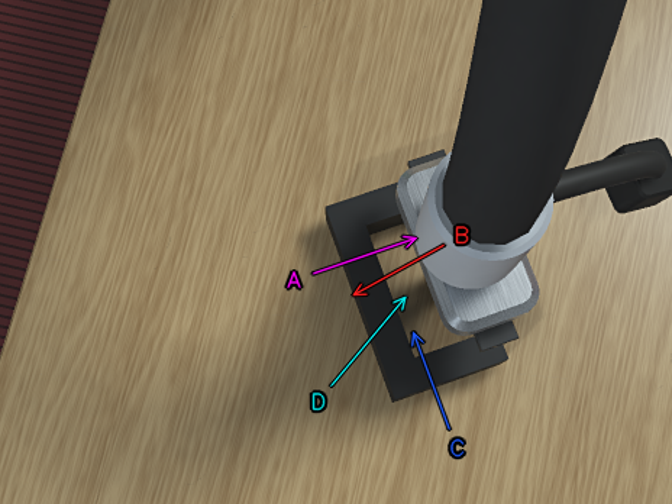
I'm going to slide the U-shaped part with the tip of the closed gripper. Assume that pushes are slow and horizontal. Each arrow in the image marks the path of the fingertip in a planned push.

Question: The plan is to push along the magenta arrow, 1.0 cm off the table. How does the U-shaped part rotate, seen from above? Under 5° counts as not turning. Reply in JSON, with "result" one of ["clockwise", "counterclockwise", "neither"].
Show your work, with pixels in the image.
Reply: The push goes from [313, 273] to [415, 238].
In the image, it goes mostly right.
The center of mass is at [398, 291].
The push's line passes above the center of mass.
Pushing right, above the center of mass, turns it clockwise.
Answer: {"result": "clockwise"}
